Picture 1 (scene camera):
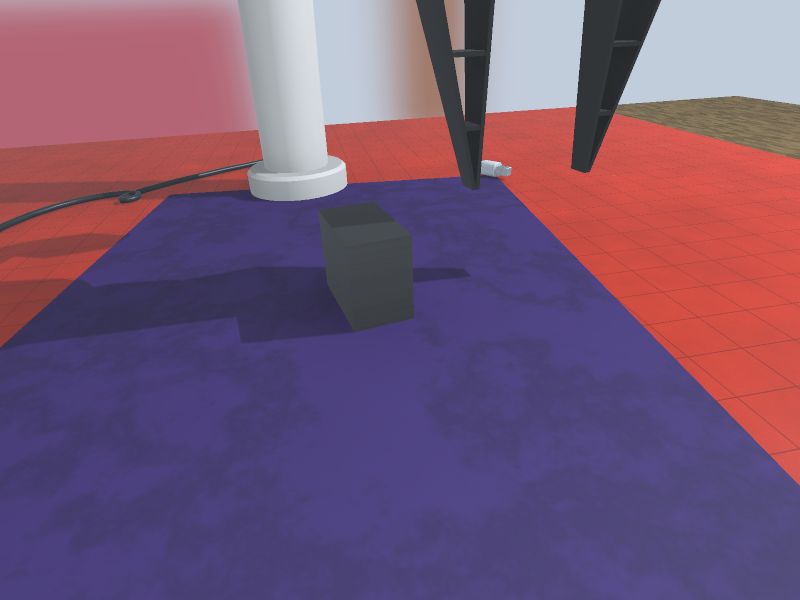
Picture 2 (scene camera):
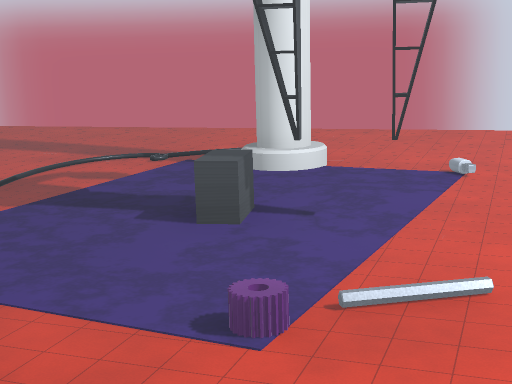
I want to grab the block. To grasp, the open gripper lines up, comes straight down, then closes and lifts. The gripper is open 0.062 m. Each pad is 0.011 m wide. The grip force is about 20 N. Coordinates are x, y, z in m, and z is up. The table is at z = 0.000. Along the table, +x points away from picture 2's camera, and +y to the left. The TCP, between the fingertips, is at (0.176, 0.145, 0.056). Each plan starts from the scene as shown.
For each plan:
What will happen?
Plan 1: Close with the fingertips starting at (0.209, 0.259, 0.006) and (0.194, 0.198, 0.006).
It's held firmly, and lifts cleanly.
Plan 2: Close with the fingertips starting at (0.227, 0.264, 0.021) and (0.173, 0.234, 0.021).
A finger hits the block on the way in.
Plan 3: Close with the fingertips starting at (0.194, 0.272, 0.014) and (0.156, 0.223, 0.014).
A finger catches its edge, and pushes it aside.
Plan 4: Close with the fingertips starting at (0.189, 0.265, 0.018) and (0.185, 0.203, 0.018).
It's held firmly, and lifts cleanly.
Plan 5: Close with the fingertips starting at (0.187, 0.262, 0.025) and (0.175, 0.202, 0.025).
It's held firmly, and lifts cleanly.
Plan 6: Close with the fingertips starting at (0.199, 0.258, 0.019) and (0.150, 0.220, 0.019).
It slips out as the fingers close.
